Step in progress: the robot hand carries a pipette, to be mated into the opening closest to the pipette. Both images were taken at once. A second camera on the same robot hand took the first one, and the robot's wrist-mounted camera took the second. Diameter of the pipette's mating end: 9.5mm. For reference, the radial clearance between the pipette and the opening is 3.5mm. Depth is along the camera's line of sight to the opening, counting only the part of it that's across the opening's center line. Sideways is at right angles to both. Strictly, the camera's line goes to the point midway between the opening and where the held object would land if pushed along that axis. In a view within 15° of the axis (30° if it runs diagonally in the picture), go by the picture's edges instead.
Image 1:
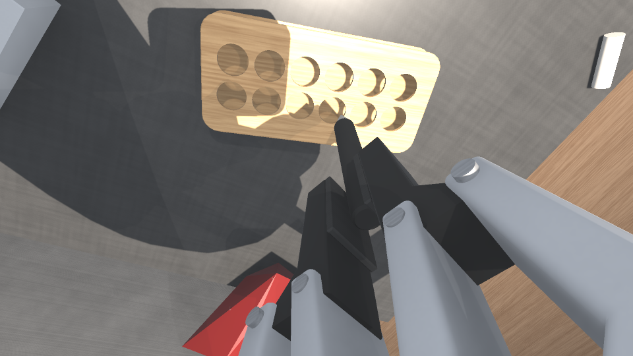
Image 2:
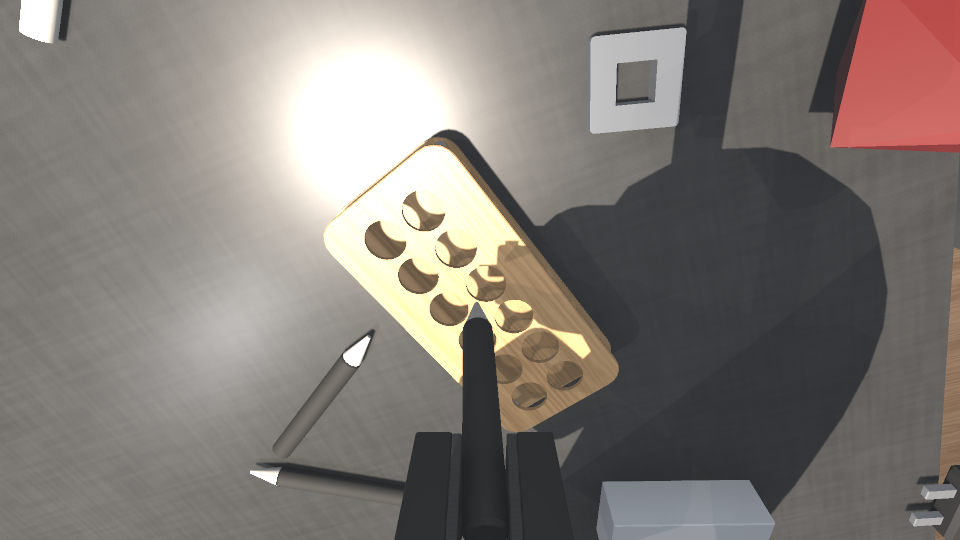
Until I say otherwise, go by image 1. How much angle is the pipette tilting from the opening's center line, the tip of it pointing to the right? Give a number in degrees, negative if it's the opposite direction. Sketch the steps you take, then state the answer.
Tip at (341, 116)
50 mm back along its center line: (352, 158)
If it were straight, that would be at (360, 160)
The difference has a component of 6.8 px to the left
At about 2.45 px/mm, that's 6.8 / 2.45 = 2.8 mm
Its back end leans asin(2.8 / 50) = 3° that way, so its tip points to the right
=> +3
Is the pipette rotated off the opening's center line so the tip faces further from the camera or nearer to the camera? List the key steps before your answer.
If it were straight, the pipette would be seen about 23° from end-on
It's seen about 21° from end-on
Its back end leans 23 - 21 = 2° nearer to the camera, so its tip points further from the camera
=> further
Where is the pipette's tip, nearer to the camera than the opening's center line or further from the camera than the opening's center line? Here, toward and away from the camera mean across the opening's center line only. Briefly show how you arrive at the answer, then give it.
Image 1: tip at (341, 116), opening at (332, 110)
Image 2: tip at (476, 304), opening at (486, 284)
Let g be the gap along the axis, d the offset away from image 1's camera, and s the offset to the right in image 1
s ≈ 3.4 mm
In image 1 it looks 4.8 mm out along the axis: 0.37 g + 0.93 d - 0.02 s = 4.8
In image 2 it looks 7.4 mm out along the axis: 0.45 g - 0.84 d - 0.3 s = 7.4
Solving: g = 16.3 mm, d = -1.3 mm
=> nearer
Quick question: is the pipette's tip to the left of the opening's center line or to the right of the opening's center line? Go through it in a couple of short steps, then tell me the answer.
Tip at (341, 116), opening at (332, 110)
Gap along the axis ≈ 16.4 mm
Pushed straight in, it lands at (336, 106)
Its miss has a component of 5.8 px to the right
Scale that way ≈ 1.7 px/mm
Offset = 5.8 / 1.7 = 3.4 mm
=> right
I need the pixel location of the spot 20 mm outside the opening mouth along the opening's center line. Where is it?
(337, 123)
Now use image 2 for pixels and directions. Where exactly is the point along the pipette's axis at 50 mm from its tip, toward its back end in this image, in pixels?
(480, 400)
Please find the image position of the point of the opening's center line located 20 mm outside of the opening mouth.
(486, 308)
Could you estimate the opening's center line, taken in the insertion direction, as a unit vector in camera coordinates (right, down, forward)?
[0.00, -0.44, 0.90]
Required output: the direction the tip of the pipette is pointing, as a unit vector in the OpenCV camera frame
[-0.04, -0.49, 0.87]
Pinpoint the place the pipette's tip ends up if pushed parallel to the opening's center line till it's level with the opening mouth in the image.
(477, 284)
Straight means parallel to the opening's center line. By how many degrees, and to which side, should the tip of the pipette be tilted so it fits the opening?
2° to the right
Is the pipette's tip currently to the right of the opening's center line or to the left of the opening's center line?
left
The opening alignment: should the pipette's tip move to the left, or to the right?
right
